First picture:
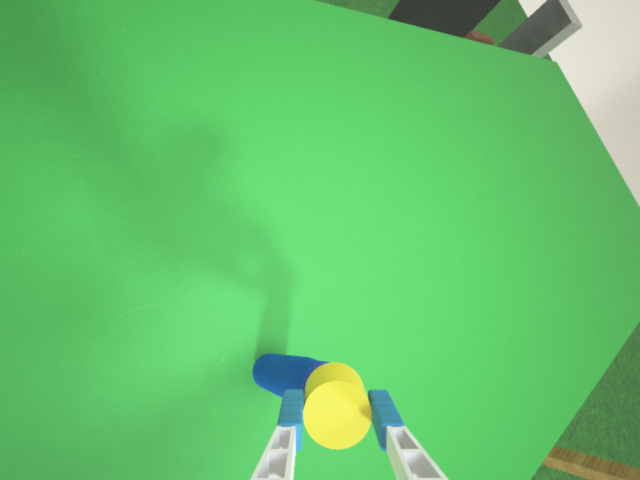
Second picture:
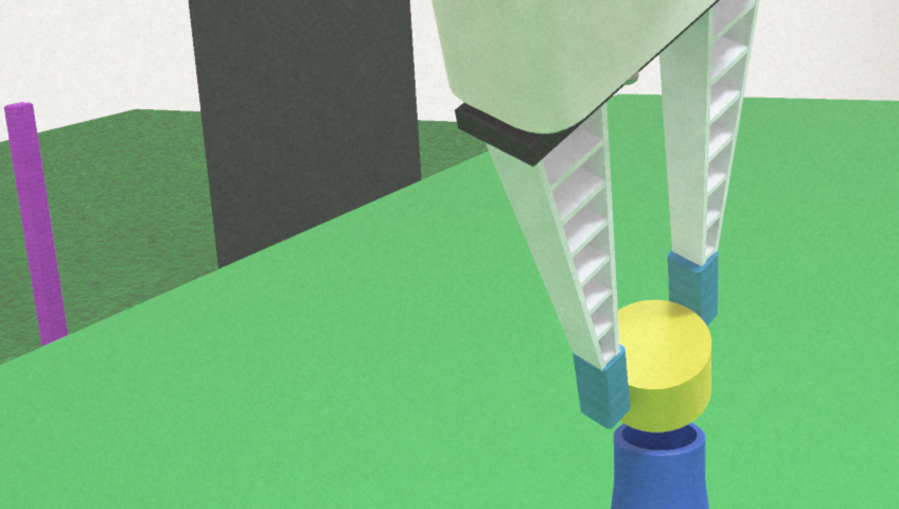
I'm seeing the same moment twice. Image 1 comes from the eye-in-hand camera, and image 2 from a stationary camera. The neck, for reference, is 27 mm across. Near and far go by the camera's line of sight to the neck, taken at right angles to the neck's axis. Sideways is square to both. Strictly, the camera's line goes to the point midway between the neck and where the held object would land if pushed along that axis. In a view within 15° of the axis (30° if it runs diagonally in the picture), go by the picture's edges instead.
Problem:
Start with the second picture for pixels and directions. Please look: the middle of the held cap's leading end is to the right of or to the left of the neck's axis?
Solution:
left
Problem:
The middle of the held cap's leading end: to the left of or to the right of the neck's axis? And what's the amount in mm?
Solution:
left, 0.7 mm
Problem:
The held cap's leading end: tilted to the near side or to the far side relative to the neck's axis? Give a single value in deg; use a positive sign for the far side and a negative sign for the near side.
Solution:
32
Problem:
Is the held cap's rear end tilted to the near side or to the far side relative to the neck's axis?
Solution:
near side
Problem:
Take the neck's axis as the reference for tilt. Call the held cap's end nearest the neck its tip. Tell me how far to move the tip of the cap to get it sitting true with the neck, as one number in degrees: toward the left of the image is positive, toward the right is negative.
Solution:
2°
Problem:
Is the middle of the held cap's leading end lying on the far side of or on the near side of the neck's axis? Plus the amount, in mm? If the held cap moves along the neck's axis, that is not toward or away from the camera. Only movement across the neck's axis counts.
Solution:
near side, 1.8 mm
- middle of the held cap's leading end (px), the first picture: [334, 391]
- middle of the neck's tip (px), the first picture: [323, 386]
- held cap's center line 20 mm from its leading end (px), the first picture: [337, 413]
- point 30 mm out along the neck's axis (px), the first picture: [351, 393]
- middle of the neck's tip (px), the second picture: [659, 434]
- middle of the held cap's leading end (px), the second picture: [656, 387]
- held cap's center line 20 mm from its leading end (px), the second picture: [654, 345]
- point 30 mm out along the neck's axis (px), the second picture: [658, 338]
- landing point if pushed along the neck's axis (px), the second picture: [656, 436]
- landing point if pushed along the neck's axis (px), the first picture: [321, 387]
